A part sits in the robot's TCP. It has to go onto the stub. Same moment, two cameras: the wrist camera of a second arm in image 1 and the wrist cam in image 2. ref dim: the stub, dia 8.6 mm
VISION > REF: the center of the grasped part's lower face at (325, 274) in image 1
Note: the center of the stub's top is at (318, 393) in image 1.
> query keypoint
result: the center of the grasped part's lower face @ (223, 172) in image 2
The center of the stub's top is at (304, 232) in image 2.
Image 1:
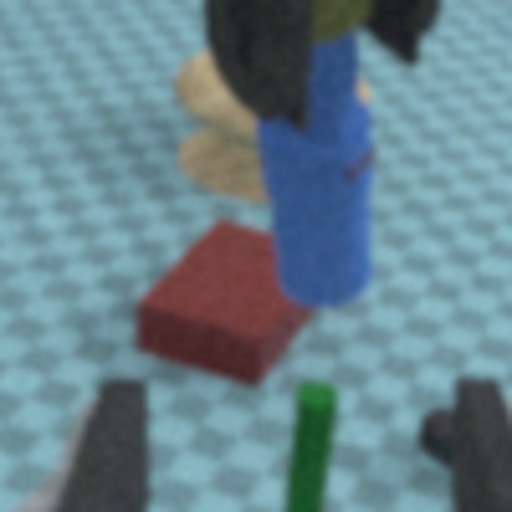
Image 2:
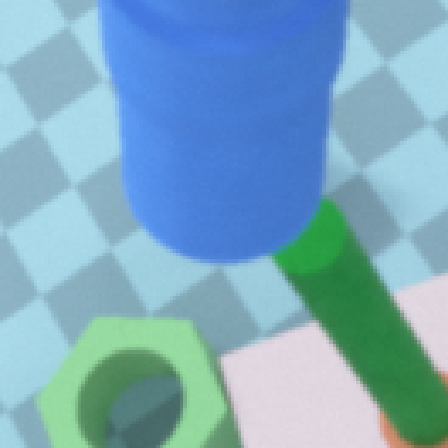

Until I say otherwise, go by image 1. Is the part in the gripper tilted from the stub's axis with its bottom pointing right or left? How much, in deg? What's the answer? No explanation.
right, 8 degrees
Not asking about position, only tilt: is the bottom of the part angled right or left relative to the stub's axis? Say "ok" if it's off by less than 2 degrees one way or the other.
right
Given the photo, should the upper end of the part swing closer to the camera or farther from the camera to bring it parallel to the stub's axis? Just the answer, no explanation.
farther
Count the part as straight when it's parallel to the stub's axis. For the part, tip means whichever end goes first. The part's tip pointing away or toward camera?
away
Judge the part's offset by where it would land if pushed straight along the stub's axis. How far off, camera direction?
3.6 mm too far from the camera.
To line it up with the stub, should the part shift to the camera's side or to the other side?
the camera's side
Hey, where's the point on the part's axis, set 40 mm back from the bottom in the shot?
(313, 111)
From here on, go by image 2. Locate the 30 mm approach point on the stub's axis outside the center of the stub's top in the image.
(226, 114)
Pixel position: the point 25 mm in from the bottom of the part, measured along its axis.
(223, 30)
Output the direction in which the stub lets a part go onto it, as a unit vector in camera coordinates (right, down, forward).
[0.26, 0.53, 0.81]
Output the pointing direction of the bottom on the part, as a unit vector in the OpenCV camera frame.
[0.00, 0.61, 0.79]
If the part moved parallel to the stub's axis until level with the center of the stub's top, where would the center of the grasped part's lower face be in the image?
(291, 268)
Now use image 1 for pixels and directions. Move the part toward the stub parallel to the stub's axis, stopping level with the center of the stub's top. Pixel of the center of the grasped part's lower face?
(312, 382)
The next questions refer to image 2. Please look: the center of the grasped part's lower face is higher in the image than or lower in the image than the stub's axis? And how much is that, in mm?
lower, 3.6 mm
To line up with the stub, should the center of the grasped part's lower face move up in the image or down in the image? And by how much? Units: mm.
up, 3.6 mm
